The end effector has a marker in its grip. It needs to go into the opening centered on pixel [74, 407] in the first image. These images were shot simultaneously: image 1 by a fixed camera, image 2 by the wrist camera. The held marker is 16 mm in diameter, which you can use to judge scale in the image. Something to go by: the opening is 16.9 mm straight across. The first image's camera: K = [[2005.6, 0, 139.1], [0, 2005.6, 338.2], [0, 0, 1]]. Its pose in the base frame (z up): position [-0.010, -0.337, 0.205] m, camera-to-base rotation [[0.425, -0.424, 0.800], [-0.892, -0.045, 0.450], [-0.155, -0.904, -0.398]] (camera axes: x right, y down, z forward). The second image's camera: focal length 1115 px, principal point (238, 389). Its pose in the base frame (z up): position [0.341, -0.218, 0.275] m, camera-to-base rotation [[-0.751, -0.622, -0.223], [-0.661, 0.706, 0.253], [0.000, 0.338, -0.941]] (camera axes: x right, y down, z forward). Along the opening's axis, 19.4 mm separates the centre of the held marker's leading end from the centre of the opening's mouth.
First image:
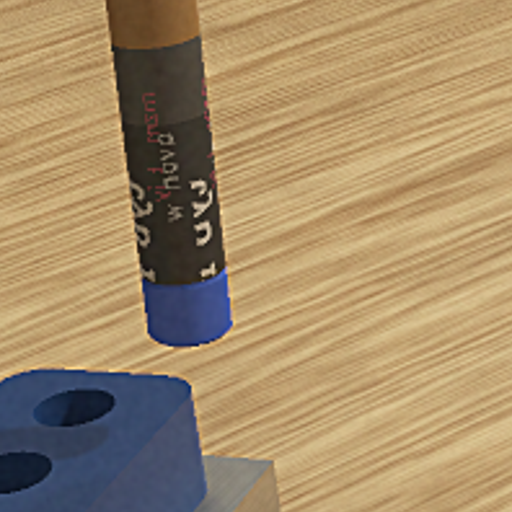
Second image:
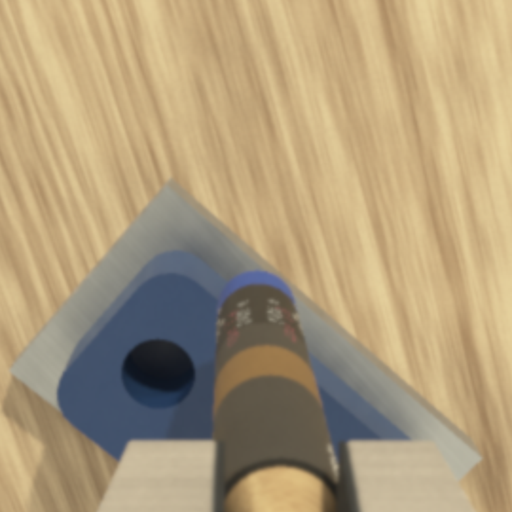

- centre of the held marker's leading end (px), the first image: (190, 332)
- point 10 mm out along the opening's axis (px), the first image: (65, 362)
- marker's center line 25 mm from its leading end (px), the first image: (175, 208)
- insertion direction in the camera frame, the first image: [0.16, 0.90, 0.40]
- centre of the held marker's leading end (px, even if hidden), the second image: (256, 308)
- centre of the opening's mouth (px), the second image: (158, 374)
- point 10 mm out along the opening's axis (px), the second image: (155, 389)
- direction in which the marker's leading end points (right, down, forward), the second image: [-0.01, -0.30, 0.95]
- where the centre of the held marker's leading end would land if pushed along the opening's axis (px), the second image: (255, 284)
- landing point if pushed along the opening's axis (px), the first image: (205, 423)

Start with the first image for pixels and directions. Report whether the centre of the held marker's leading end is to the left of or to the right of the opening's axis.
right

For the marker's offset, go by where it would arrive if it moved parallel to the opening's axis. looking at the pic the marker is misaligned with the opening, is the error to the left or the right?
to the right

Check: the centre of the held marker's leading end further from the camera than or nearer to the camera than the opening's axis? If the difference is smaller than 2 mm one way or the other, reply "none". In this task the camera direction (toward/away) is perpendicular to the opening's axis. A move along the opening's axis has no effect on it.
nearer

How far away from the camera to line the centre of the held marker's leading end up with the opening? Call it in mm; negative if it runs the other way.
17

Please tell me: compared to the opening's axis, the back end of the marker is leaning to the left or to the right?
right

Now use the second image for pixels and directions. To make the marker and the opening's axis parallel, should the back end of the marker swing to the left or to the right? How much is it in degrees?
0°
